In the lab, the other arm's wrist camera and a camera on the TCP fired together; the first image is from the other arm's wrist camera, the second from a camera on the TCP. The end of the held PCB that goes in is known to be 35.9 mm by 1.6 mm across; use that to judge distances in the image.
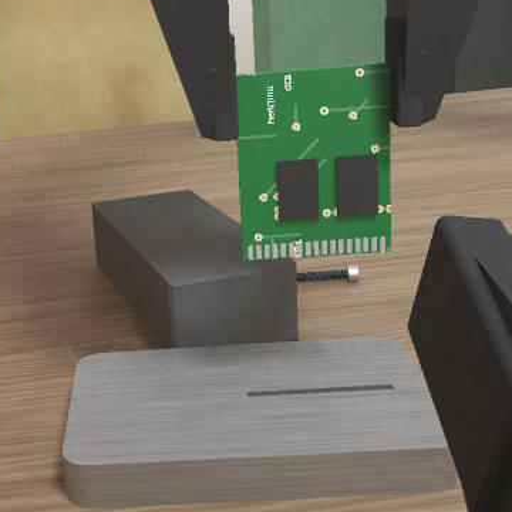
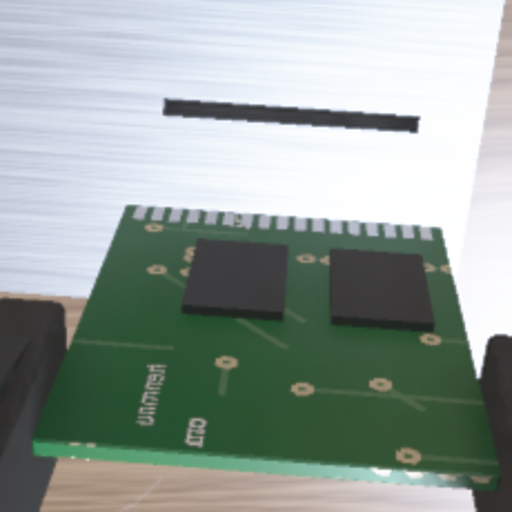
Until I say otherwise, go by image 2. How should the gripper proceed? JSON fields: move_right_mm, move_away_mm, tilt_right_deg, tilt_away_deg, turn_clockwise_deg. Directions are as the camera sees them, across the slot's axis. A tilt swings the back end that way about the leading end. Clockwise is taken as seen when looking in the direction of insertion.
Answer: {"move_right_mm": 0.0, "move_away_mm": -0.3, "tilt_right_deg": 0, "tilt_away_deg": 0, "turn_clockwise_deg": 0}
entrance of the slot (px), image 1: (319, 390)
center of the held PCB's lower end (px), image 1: (316, 255)
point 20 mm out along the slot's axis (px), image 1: (317, 317)
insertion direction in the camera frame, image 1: [0.09, 0.96, 0.27]
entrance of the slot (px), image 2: (290, 115)
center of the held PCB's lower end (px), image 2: (283, 221)
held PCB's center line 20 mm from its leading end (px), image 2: (276, 304)
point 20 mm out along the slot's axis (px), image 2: (287, 166)
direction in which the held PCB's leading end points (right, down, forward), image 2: [0.06, -0.52, 0.85]
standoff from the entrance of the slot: 36.6 mm
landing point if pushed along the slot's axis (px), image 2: (290, 117)
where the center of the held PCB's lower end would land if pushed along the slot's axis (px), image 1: (319, 390)
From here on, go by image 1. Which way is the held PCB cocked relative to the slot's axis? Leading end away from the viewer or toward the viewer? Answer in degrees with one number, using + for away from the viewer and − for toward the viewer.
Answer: 0.0
